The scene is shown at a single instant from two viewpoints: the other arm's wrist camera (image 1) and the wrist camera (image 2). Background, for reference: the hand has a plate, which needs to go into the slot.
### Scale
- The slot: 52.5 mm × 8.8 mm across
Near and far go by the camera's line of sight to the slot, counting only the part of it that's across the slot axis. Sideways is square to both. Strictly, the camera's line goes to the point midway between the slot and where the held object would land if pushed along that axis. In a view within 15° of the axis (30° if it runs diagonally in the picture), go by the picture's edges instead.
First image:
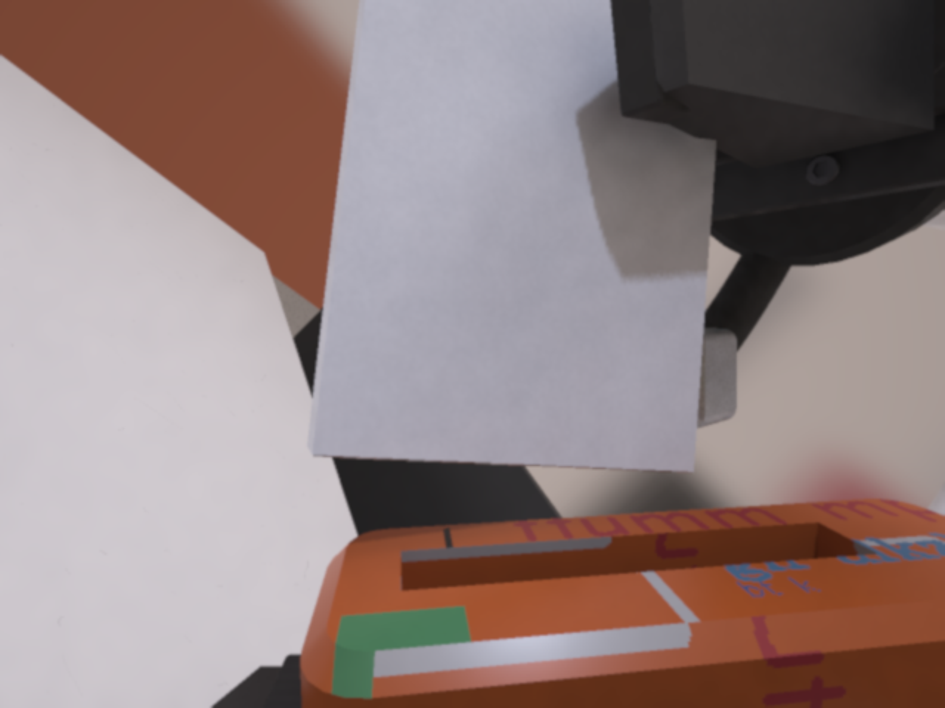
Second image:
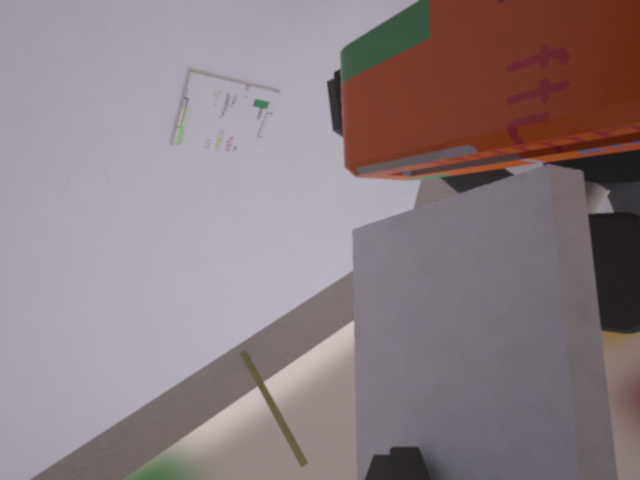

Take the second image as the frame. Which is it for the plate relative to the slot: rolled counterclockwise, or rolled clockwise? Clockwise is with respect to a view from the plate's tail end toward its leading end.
counterclockwise

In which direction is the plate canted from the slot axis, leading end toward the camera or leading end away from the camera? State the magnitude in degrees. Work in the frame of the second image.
away, 11°

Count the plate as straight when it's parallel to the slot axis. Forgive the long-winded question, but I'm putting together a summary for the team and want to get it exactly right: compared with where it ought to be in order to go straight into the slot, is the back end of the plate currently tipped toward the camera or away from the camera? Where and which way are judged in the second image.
Toward

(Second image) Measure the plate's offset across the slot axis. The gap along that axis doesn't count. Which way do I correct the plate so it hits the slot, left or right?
right

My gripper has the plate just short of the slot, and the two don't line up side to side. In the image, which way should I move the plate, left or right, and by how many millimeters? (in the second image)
Right, 14 mm

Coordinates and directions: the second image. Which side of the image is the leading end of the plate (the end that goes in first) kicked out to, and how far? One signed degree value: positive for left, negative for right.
2°

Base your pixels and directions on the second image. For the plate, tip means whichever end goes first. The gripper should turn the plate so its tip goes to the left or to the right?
So the tip goes to the right.

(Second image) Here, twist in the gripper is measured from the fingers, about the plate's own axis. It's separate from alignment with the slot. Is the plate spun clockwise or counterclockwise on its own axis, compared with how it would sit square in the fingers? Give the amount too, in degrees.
clockwise, 23°
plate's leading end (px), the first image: (517, 461)
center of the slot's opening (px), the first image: (635, 552)
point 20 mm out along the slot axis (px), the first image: (637, 376)
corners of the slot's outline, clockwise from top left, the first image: (401, 550), (818, 522), (878, 553), (400, 591)
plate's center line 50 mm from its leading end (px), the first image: (552, 79)
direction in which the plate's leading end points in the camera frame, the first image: [-0.10, 0.99, -0.07]
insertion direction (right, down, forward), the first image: [0.01, 1.00, 0.09]
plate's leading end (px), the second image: (430, 209)
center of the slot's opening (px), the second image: (515, 156)
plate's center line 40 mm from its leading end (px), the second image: (442, 434)
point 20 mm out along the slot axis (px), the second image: (516, 269)
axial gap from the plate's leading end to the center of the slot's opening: 9 mm
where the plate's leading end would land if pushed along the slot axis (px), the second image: (429, 163)
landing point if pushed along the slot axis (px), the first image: (518, 527)

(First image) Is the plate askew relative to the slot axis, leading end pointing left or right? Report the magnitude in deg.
left, 5°

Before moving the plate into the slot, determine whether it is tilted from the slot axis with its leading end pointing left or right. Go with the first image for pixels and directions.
left

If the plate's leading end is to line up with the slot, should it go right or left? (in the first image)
right

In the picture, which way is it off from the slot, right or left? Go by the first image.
left
